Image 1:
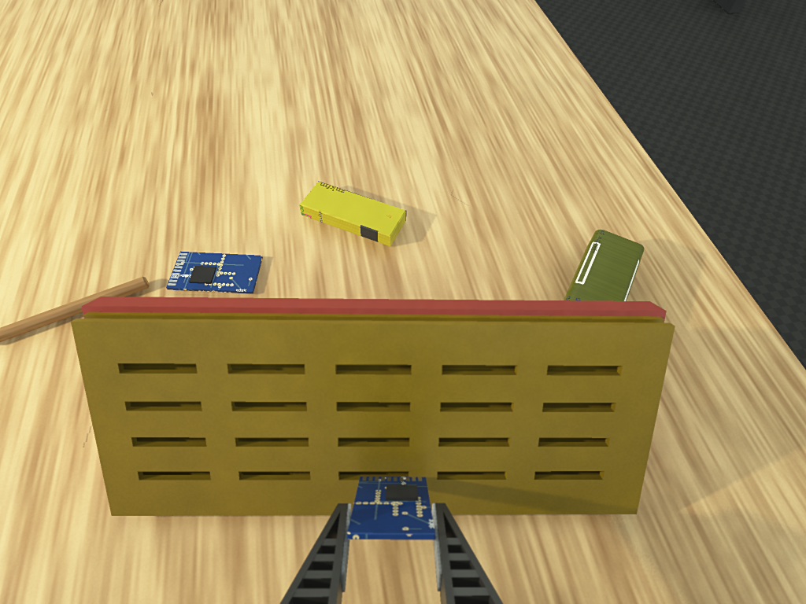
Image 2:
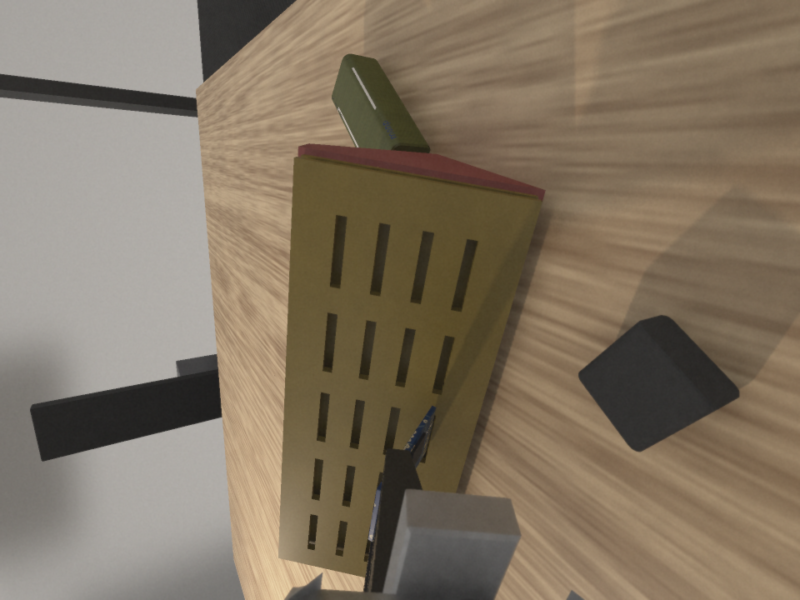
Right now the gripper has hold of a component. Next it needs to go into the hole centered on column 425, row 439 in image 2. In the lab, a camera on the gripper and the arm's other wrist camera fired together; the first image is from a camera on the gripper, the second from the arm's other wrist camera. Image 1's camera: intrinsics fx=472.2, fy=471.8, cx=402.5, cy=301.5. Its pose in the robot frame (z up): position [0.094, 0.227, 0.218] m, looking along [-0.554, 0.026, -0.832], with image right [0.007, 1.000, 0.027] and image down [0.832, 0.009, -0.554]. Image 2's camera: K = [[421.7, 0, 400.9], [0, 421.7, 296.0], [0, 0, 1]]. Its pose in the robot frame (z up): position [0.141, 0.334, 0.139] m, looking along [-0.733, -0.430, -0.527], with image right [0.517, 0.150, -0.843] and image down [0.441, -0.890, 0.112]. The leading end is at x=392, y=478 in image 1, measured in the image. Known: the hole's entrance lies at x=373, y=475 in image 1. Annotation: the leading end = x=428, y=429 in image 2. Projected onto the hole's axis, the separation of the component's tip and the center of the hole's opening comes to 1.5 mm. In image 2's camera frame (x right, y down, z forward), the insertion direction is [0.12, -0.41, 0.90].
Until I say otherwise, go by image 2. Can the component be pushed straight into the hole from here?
Not yet. Swing the component's rear end 18.8 degrees to the right, pivoting on its leading end. Move the component 0.7 mm to the left and 6.2 mm further from the camera. Then guide it straight in.
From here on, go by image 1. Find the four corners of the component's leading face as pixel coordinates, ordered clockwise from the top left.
x=360, y=476, x=425, y=476, x=425, y=481, x=360, y=481
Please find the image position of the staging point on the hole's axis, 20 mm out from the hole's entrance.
x=371, y=520
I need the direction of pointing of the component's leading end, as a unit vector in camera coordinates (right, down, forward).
[-0.01, 0.02, 1.00]
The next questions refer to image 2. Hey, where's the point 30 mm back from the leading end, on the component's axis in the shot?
x=390, y=490
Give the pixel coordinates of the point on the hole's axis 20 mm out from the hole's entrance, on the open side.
x=421, y=483
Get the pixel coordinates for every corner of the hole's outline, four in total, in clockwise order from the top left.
x=427, y=413, x=436, y=415, x=424, y=463, x=416, y=461
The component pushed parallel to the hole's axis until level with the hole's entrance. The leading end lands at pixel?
x=429, y=426
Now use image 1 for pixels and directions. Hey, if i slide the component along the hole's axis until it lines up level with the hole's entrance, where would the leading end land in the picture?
x=392, y=475
